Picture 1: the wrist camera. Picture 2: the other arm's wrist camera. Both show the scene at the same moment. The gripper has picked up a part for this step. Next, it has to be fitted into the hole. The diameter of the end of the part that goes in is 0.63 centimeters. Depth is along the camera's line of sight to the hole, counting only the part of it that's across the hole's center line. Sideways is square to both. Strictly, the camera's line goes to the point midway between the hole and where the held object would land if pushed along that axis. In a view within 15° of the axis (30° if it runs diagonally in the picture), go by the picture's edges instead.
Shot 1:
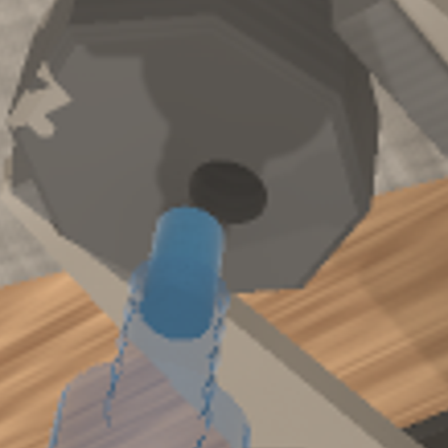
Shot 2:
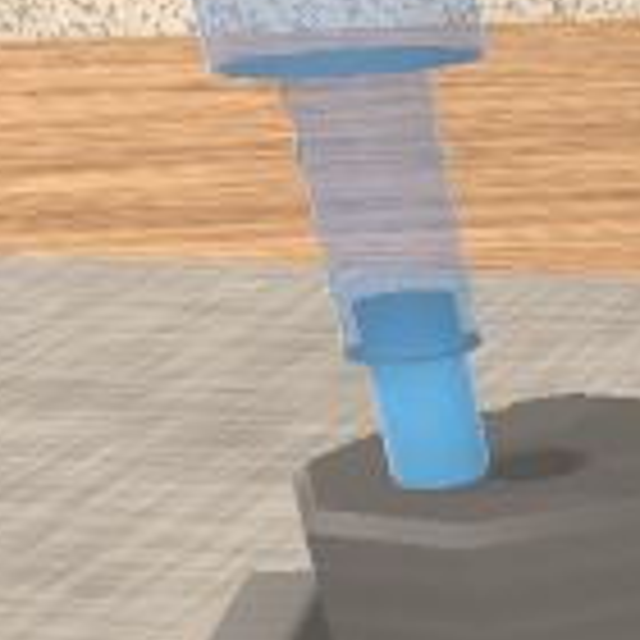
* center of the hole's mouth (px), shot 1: (227,192)
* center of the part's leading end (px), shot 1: (191,232)
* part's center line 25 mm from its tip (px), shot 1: (157,416)
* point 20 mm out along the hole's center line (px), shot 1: (202,336)
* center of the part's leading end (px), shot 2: (442,474)
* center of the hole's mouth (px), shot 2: (536,464)
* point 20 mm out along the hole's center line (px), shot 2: (477,164)
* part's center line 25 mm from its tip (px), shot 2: (356,85)
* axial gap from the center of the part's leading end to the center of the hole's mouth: 0.2 mm
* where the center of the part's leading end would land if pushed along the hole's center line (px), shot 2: (442,477)
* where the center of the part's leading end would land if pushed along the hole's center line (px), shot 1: (191,231)
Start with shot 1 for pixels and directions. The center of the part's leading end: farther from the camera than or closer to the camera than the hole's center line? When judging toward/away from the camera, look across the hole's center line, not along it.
farther
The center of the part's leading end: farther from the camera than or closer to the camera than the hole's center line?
farther
